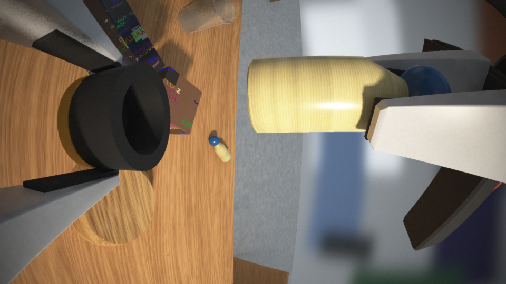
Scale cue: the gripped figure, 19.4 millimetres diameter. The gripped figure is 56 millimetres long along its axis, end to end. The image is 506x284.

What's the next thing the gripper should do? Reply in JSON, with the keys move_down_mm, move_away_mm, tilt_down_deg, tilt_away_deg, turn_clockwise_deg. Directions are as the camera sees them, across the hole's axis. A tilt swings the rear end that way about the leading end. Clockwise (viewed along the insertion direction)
{"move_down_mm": 3.7, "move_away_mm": -4.6, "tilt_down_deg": 1, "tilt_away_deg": 8, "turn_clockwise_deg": 0}
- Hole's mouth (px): (146, 116)
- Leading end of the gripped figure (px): (255, 96)
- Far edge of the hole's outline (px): (164, 113)
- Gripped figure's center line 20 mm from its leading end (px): (332, 93)
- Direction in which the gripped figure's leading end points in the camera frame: [-0.97, 0.01, 0.23]
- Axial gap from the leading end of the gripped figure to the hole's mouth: 30.2 mm
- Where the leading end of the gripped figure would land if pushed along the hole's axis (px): (153, 102)
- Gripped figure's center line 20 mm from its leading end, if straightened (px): (330, 95)
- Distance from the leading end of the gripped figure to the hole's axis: 5.9 mm
